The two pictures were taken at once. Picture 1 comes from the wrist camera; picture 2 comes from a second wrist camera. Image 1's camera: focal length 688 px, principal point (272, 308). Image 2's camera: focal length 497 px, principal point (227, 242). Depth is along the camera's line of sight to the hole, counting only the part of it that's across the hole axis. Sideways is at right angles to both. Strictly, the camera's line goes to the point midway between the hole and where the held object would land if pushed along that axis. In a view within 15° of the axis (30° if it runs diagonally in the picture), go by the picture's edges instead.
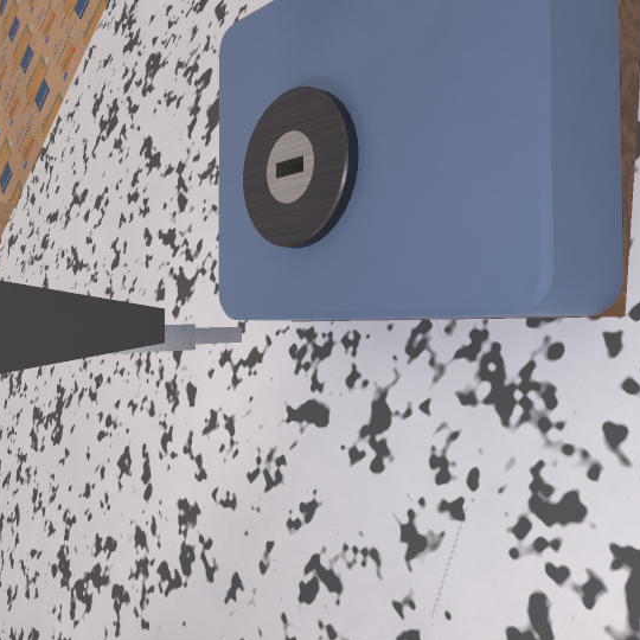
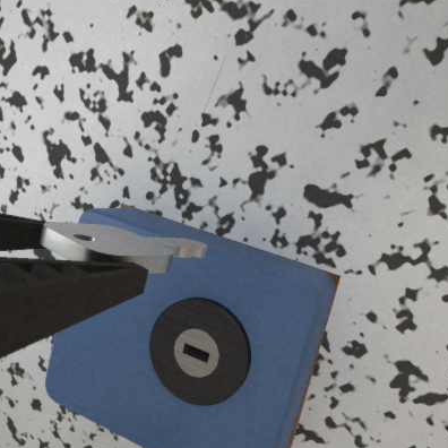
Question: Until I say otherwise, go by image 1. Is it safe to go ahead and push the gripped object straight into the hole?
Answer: Not yet. Tilt the gripped object's rear end 15° further from the camera, pivoting on its tip. Move the gripped object 30 mm toward the top of the picture and 5 mm further from the camera. Then guide it straight in.
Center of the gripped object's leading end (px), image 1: (235, 334)
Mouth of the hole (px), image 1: (289, 167)
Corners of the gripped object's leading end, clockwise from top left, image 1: (230, 327), (240, 327), (240, 341), (230, 341)
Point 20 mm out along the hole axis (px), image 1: (198, 149)
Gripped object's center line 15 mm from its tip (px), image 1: (174, 336)
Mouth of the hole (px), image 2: (196, 352)
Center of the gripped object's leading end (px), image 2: (202, 248)
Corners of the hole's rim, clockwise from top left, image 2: (185, 342), (210, 353), (207, 363), (182, 352)
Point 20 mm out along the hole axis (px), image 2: (159, 377)
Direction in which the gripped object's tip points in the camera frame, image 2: [0.58, 0.02, 0.81]
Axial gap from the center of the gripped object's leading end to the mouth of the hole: 13 mm
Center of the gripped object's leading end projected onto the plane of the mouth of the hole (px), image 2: (222, 243)
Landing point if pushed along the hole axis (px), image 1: (292, 334)
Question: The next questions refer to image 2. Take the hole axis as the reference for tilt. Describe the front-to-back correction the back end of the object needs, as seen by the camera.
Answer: Leaning toward the camera
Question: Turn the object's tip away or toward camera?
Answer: away
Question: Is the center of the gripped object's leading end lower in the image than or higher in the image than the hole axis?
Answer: Higher
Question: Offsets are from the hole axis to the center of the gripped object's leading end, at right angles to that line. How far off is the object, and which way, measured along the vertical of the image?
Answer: 23 mm toward the top
